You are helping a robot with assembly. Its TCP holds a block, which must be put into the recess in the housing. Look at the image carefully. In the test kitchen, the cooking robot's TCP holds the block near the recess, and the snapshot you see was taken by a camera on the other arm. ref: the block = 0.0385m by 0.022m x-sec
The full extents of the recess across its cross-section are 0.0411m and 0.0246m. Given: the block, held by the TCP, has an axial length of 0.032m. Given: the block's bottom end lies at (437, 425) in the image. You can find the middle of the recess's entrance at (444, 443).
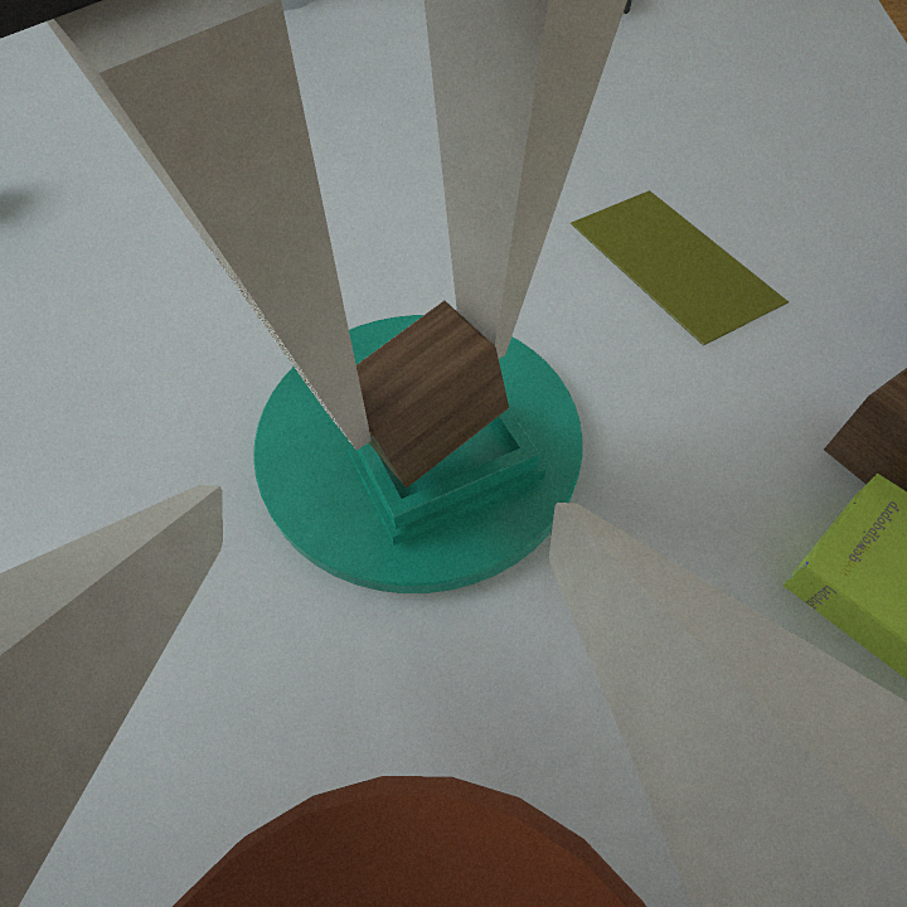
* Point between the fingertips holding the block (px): (417, 385)
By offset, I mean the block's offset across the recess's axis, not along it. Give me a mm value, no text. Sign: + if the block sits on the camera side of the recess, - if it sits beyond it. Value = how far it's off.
2
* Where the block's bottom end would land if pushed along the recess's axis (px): (438, 448)
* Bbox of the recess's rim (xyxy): [370, 393, 520, 499]
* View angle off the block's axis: 32°
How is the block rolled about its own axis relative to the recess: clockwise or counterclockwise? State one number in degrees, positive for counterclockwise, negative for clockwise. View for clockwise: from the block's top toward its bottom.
10
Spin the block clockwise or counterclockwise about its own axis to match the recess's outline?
Clockwise
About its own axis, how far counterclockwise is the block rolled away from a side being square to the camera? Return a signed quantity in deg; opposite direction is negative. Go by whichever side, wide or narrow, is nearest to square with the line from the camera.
17
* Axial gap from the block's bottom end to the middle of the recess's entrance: 13 mm
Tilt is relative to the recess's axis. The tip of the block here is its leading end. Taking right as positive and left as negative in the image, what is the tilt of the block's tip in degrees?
11°
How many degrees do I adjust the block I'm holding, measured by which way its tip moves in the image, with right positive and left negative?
-11°
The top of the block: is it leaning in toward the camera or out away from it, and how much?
In toward the camera, 5 degrees
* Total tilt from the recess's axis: 12°
